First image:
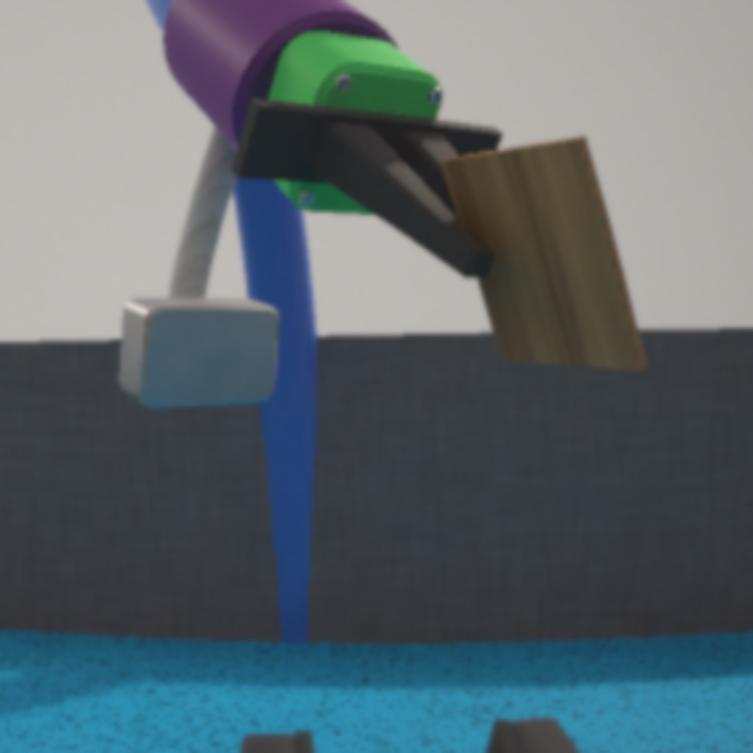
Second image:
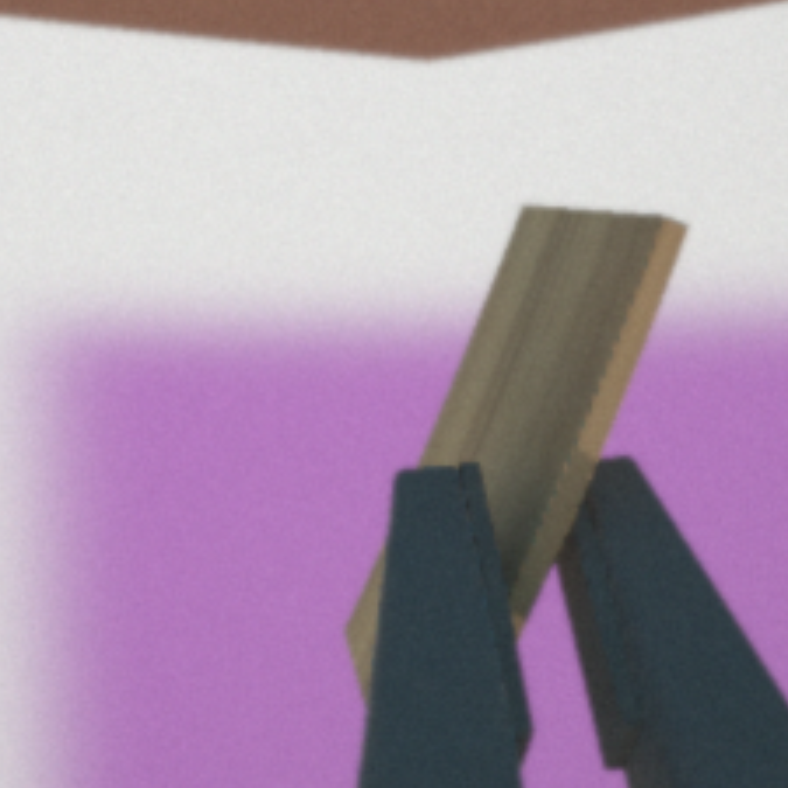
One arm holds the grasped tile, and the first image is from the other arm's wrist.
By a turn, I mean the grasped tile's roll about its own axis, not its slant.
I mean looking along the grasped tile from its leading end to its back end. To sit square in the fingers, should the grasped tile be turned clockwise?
Yes
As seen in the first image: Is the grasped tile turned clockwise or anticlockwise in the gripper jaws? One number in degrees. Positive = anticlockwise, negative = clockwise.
22
